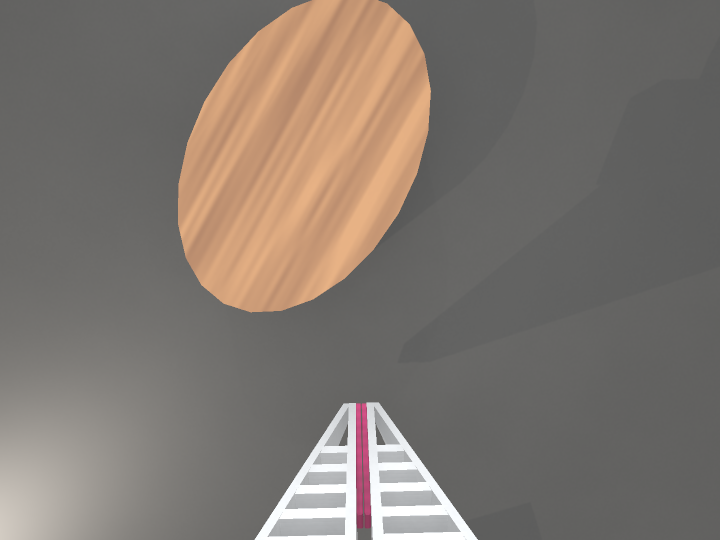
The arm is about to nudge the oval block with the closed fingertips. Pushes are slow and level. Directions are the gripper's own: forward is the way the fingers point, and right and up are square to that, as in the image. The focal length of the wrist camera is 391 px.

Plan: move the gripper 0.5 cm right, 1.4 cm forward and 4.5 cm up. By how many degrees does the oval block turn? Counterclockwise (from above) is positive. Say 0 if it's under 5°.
10
